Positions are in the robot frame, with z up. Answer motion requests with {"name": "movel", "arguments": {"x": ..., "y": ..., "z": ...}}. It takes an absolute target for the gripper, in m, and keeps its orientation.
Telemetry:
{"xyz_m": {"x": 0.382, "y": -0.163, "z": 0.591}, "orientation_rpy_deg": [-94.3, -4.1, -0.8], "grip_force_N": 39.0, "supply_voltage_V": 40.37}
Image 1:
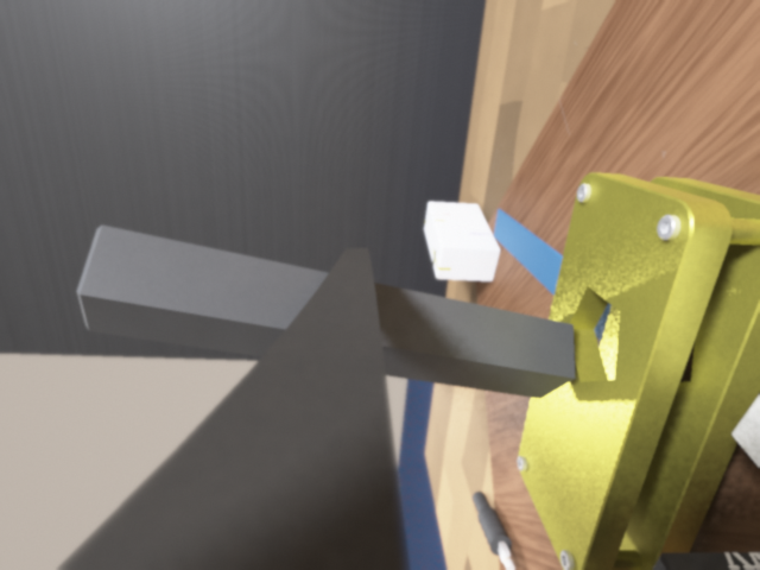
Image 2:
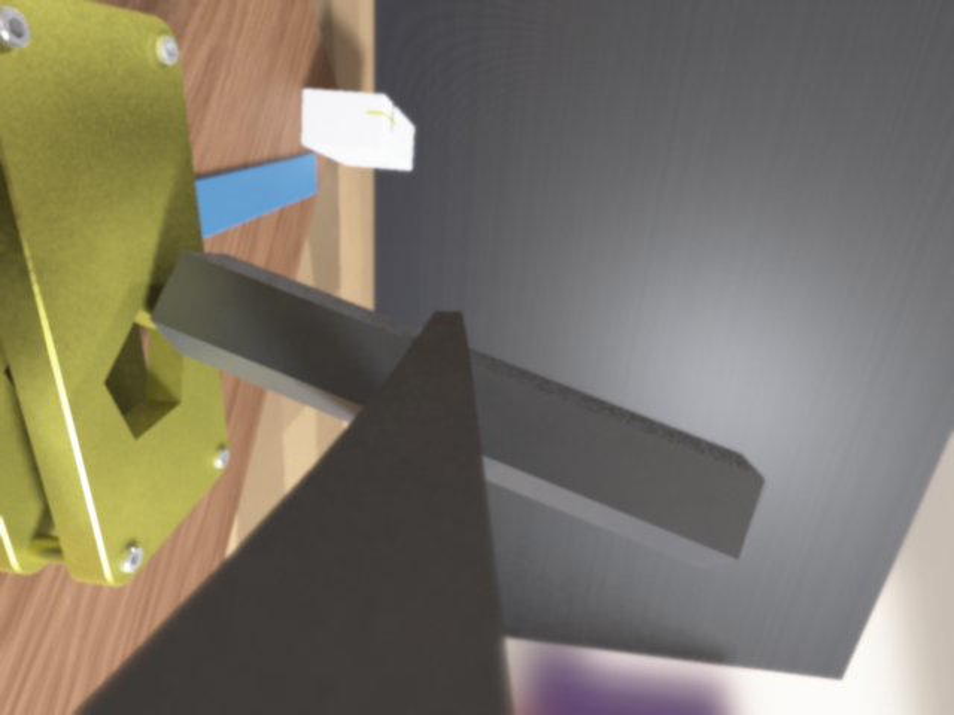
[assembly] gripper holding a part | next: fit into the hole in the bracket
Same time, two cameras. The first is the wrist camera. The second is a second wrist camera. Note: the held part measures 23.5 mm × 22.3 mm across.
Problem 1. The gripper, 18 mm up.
{"name": "movel", "arguments": {"x": 0.382, "y": -0.163, "z": 0.609}}

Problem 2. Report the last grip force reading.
39.0 N

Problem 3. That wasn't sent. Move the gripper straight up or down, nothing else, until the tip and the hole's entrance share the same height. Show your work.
Now at {"x": 0.382, "y": -0.163, "z": 0.591}
Move by {"x": 0.000, "y": 0.000, "z": -0.003}
x: 0.382 + 0.000 = 0.382
y: -0.163 + 0.000 = -0.163
z: 0.591 - 0.003 = 0.588
Answer: {"name": "movel", "arguments": {"x": 0.382, "y": -0.163, "z": 0.588}}
